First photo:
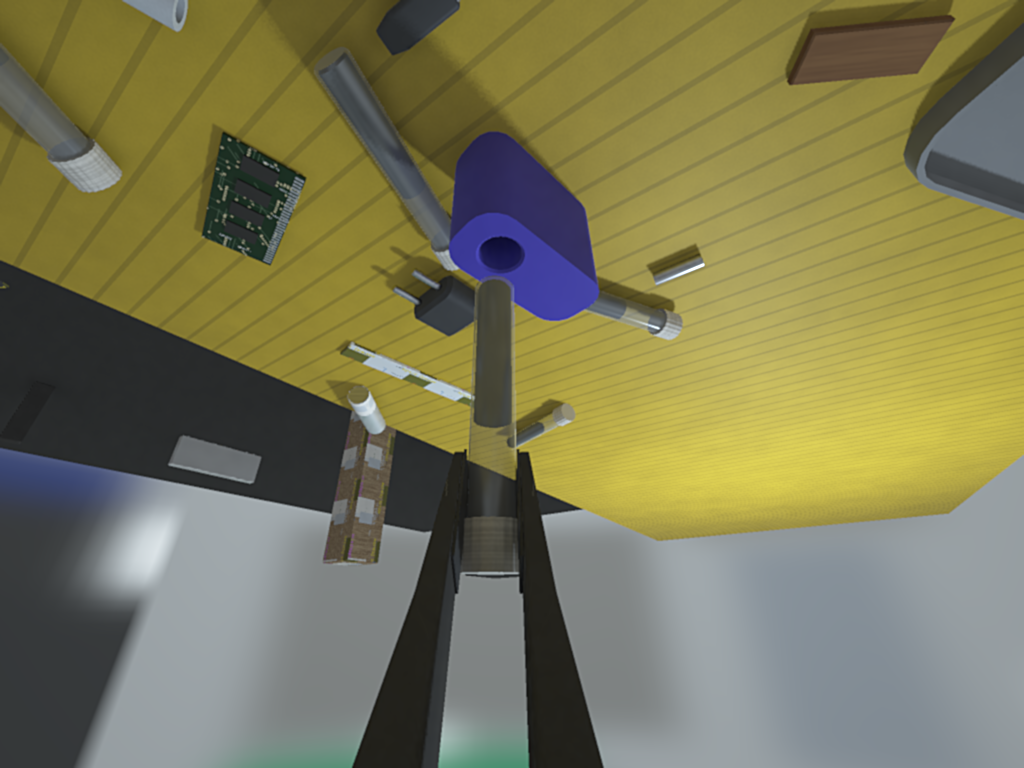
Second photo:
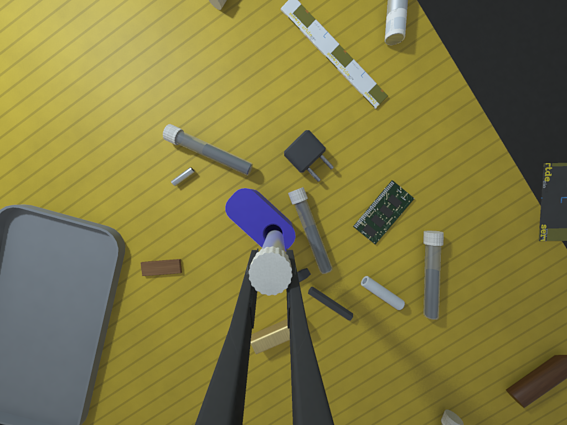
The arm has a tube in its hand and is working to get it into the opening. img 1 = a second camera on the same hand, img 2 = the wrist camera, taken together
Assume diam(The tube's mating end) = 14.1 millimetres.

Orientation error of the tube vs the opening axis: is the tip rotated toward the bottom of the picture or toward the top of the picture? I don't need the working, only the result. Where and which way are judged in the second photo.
Down

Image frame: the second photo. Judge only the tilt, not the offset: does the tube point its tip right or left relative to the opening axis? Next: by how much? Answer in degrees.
0.4° left
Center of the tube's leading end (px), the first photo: x=494, y=287
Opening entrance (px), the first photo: x=500, y=255
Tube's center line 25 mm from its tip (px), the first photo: x=493, y=345
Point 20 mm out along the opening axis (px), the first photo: x=500, y=294
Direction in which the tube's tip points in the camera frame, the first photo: [0.00, -0.89, 0.45]
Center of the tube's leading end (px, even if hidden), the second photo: x=275, y=238
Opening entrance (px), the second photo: x=273, y=234
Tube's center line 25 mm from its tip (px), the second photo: x=274, y=244
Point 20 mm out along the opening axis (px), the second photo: x=272, y=238
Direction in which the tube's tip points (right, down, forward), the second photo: [0.00, -0.02, 1.00]
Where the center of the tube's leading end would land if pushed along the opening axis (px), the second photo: x=275, y=235
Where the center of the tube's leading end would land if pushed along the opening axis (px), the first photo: x=494, y=254
